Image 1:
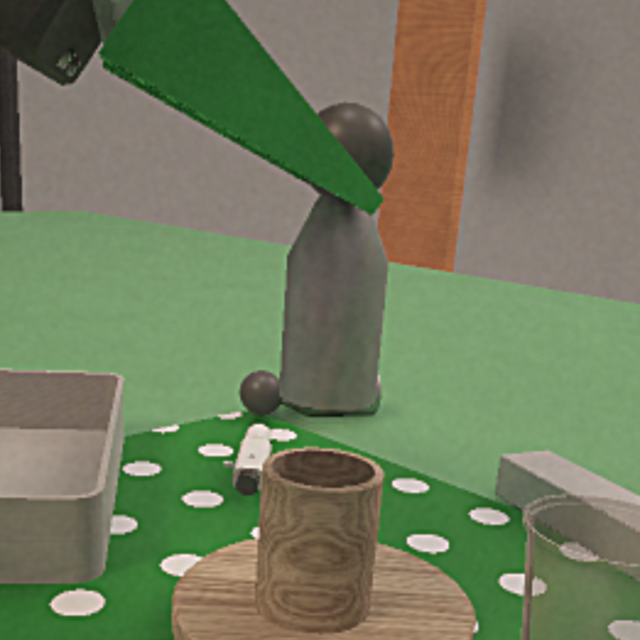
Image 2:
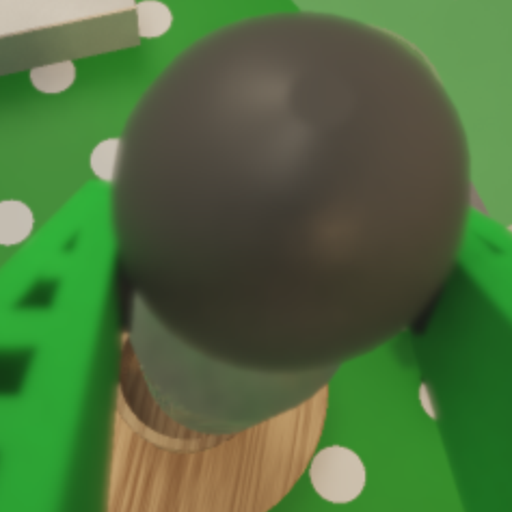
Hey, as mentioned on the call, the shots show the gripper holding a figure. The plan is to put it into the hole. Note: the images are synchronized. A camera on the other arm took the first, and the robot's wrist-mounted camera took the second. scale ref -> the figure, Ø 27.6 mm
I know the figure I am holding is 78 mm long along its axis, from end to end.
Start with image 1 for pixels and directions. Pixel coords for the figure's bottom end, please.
(327, 397)
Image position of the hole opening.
(323, 468)
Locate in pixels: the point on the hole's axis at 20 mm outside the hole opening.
(328, 404)
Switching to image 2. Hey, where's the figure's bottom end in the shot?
(216, 359)
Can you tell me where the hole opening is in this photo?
(186, 369)
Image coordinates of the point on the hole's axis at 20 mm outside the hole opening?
(188, 353)
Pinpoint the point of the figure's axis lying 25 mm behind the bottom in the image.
(228, 329)
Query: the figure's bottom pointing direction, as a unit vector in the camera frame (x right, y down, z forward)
[0.02, 0.25, 0.97]
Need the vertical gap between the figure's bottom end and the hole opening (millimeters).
23.6
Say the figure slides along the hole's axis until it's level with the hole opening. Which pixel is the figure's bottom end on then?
(209, 377)
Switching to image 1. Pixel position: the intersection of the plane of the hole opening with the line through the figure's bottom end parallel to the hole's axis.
(320, 474)
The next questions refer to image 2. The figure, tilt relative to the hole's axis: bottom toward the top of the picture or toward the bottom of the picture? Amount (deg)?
0 deg
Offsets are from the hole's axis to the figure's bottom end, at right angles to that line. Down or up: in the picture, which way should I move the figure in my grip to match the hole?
up
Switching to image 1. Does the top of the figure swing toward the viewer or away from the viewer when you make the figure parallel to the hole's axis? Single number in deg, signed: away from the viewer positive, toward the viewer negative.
0
